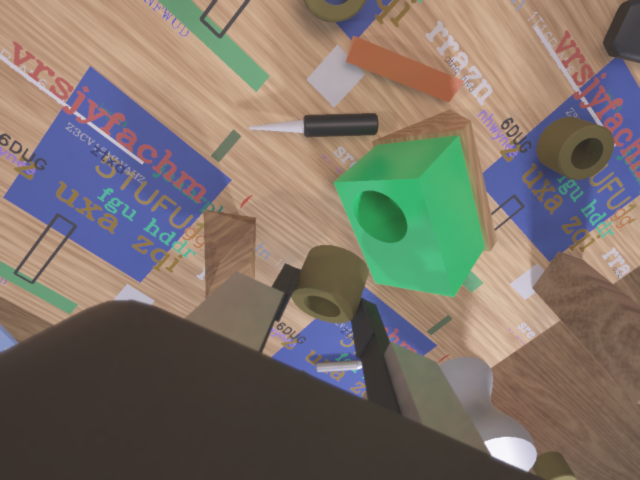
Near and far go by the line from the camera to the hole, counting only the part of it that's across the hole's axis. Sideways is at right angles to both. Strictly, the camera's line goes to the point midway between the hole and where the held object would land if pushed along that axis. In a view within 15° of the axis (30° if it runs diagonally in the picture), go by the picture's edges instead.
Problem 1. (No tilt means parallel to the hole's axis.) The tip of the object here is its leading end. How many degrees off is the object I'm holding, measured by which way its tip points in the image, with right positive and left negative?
-18°
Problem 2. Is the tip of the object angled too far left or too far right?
Too far left
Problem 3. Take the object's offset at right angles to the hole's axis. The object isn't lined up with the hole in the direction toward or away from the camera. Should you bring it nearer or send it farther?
Nearer
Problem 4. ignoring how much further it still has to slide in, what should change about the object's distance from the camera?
make it closer
